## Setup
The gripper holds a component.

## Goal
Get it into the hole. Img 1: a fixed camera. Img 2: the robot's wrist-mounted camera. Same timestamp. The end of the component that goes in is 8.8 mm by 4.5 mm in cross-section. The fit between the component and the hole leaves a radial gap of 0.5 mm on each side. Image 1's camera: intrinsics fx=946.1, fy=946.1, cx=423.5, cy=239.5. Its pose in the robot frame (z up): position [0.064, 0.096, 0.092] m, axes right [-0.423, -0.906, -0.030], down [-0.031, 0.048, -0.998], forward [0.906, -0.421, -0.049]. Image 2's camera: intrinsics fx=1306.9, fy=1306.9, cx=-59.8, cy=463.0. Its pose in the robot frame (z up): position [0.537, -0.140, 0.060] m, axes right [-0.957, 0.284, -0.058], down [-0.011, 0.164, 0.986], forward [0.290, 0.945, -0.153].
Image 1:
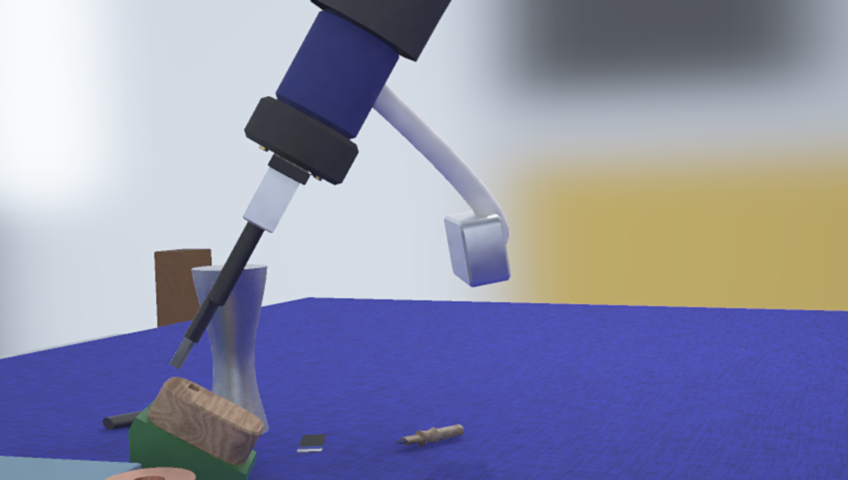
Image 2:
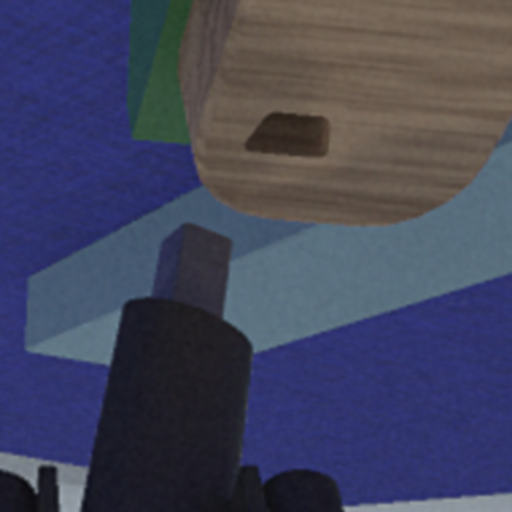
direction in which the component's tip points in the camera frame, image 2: [0.23, -0.74, 0.64]
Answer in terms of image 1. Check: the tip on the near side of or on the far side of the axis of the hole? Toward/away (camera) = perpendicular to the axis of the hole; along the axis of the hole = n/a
far side
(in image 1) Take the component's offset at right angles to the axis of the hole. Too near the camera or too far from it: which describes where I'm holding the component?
Too far from it.
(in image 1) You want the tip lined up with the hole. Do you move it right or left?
right
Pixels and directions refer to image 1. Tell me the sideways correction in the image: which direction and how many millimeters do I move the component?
Right, 13.5 mm
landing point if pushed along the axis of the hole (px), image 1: x=172, y=372
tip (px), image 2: x=201, y=242
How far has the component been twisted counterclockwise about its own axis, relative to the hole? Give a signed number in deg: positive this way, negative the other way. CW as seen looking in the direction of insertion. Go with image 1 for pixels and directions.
-10
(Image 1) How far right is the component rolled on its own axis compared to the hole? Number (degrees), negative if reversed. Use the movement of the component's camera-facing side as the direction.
-10
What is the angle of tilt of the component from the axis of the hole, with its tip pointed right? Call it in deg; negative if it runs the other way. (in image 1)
-1
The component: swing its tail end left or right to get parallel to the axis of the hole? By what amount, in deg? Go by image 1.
1° left
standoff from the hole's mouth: 3.0 mm
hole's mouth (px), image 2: x=291, y=134
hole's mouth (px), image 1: x=194, y=388
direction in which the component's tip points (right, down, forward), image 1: [-0.46, 0.86, -0.21]
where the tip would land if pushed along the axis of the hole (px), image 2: x=198, y=225
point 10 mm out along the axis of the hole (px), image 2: x=307, y=192
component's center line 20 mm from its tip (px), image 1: x=194, y=332
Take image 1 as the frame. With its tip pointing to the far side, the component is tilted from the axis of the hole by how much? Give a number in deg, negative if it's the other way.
-13
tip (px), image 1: x=174, y=367
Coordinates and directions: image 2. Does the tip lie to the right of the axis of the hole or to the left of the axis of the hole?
left
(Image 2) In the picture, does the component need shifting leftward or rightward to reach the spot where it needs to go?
It needs shifting rightward.
